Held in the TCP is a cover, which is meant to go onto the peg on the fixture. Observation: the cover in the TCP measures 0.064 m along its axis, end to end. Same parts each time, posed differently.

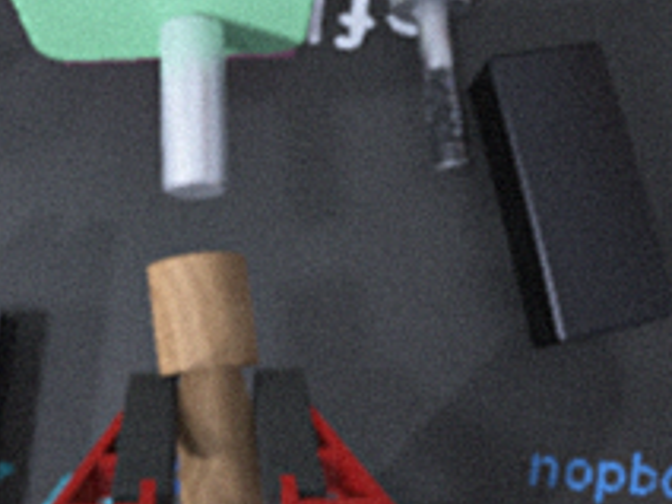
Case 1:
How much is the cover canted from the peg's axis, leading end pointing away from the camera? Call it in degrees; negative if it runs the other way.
0
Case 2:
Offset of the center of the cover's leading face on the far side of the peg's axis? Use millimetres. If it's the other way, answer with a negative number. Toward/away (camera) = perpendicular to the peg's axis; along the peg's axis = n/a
-0.2
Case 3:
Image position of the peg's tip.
(196, 191)

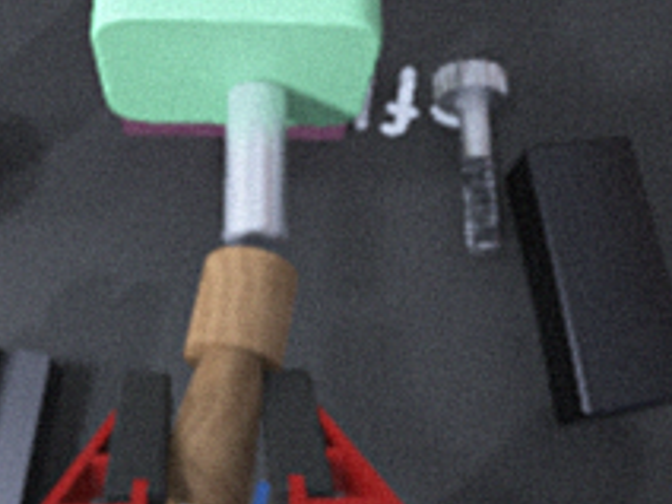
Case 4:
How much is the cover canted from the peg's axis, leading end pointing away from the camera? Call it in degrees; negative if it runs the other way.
12
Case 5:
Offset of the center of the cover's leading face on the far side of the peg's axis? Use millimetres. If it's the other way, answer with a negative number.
-5.0
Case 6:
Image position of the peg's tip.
(255, 243)

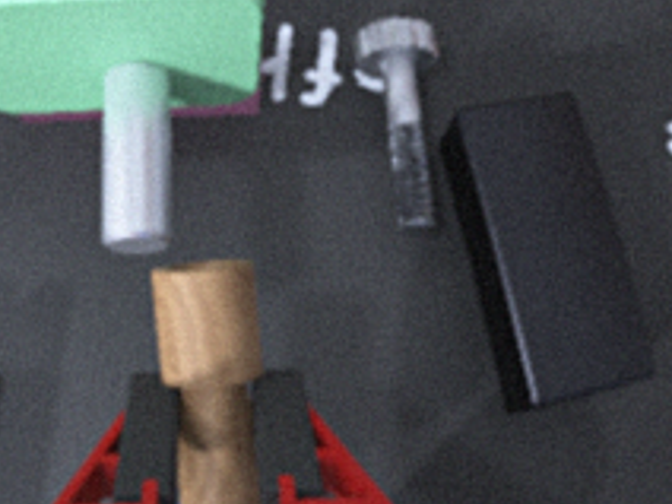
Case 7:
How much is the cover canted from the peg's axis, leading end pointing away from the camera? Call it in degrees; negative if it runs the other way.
-20
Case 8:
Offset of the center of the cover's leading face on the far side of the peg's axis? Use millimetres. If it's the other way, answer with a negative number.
-0.4
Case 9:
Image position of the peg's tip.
(137, 245)
